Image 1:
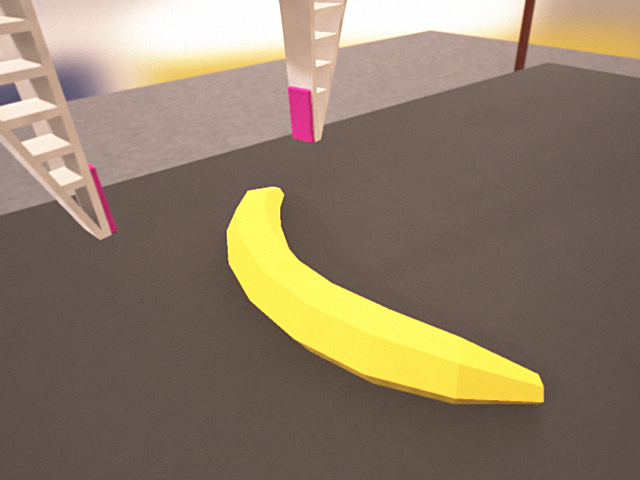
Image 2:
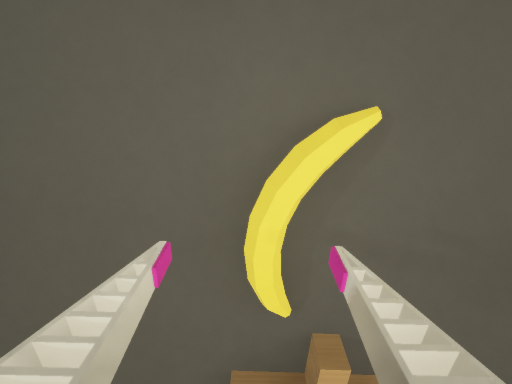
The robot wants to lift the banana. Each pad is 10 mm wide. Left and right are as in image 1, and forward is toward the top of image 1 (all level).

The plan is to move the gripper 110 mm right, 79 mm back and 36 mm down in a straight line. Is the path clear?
No
